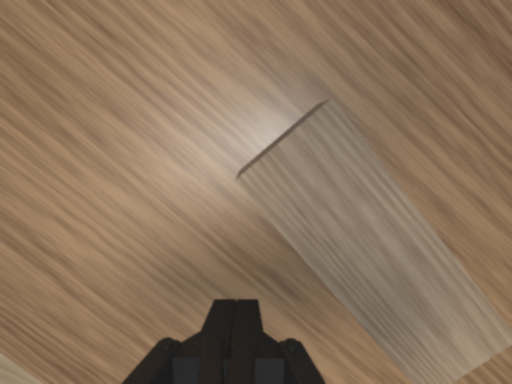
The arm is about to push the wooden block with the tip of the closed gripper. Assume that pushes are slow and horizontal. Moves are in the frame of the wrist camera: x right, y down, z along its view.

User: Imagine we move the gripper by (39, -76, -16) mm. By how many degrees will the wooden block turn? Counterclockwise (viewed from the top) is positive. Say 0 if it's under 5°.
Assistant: -36

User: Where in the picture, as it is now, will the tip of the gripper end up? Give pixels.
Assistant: (337, 133)

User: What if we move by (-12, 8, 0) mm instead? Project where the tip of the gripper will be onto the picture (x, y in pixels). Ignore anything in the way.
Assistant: (207, 335)
